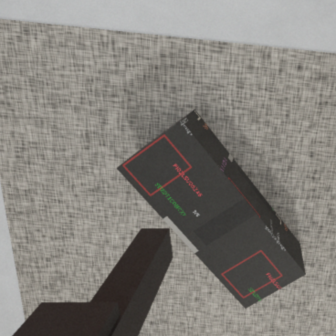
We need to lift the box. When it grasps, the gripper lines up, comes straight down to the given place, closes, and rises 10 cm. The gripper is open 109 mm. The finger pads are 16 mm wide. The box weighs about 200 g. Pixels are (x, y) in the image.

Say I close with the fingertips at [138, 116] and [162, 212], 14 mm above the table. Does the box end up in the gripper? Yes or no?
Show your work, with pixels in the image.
Way in: clear.
The fingers overlap it by 38 mm from their tips.
They meet a corner or a slope.
That's too steep for friction to hold.
Answer: No
